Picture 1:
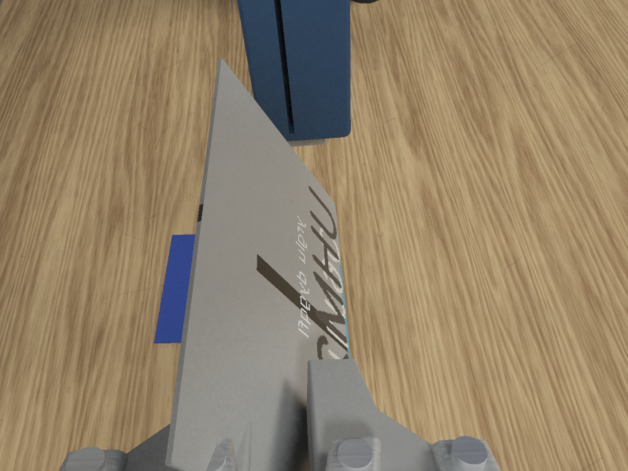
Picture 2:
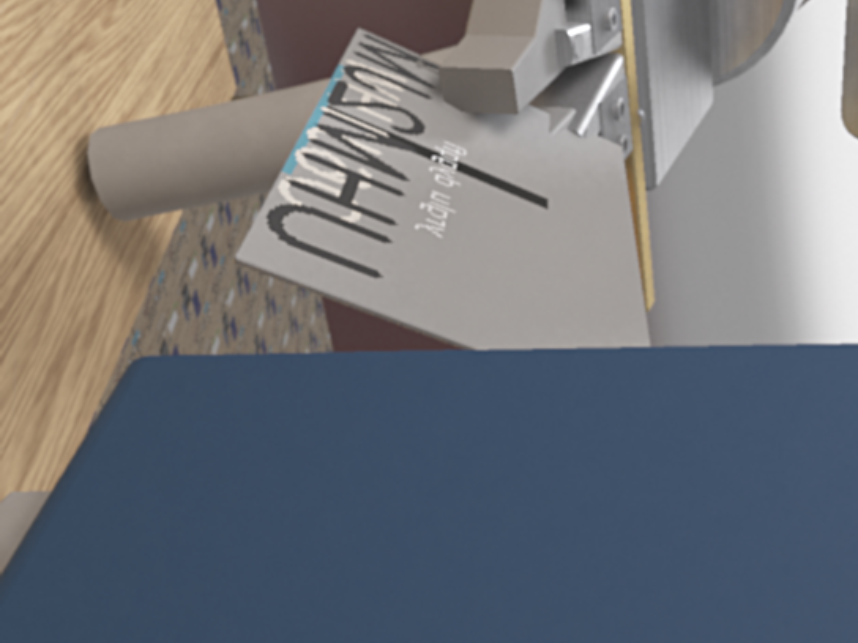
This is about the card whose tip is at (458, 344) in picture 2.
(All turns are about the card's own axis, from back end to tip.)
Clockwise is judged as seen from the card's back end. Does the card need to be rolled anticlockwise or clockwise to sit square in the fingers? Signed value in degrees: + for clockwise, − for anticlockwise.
+32
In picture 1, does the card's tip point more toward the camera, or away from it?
away
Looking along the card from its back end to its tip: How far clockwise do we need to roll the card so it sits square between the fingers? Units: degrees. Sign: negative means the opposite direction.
+32
